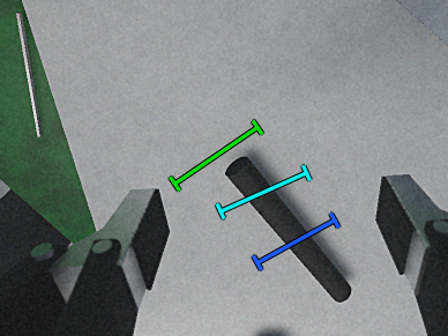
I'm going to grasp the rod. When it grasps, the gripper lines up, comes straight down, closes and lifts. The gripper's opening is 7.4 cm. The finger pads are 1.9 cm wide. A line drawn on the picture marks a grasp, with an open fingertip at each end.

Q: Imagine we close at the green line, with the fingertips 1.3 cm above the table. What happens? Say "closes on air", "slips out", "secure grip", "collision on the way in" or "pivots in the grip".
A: closes on air
